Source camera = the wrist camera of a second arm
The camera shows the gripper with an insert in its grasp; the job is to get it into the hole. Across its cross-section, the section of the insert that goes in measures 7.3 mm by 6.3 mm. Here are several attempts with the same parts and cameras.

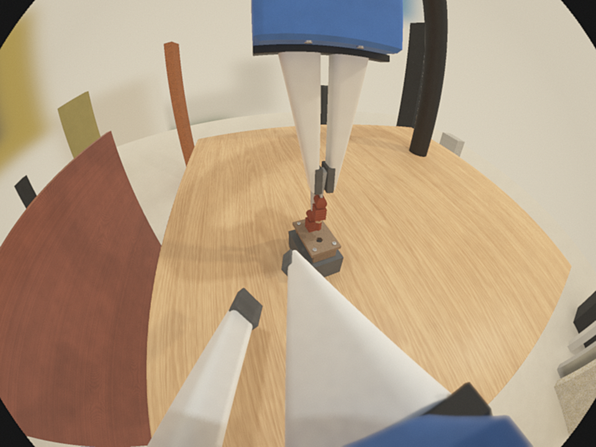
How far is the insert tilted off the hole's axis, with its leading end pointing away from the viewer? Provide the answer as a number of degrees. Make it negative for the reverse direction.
0
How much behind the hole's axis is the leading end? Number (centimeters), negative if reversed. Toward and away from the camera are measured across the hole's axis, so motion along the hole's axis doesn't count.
0.38
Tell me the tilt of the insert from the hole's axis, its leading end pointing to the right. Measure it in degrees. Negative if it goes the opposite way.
0
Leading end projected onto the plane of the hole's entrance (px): (316, 236)

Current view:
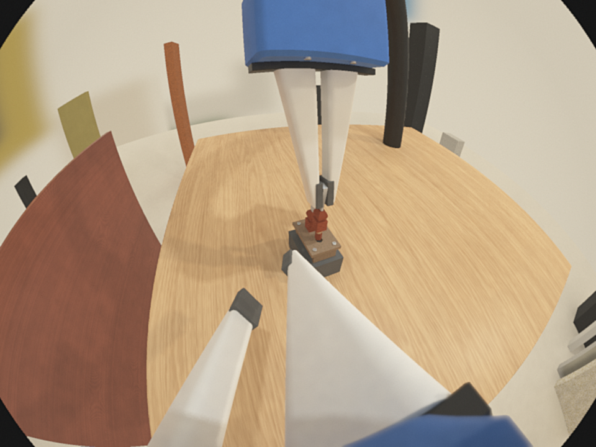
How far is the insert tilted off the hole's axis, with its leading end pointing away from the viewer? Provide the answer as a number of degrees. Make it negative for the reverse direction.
3
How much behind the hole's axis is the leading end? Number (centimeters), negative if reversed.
0.20
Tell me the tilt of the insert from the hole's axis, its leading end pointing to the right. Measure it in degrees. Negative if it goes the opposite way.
0
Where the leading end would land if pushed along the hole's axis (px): (318, 238)

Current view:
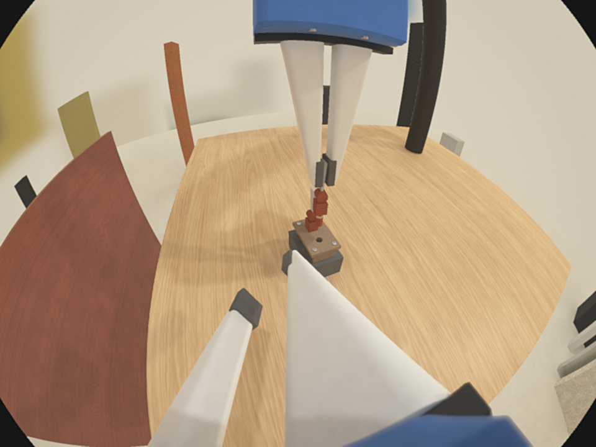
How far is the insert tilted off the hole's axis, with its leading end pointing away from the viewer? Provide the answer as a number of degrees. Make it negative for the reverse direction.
-2
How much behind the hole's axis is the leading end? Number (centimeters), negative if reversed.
0.16
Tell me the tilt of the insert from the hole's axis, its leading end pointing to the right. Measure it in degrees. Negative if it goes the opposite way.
1
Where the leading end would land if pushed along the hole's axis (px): (317, 238)
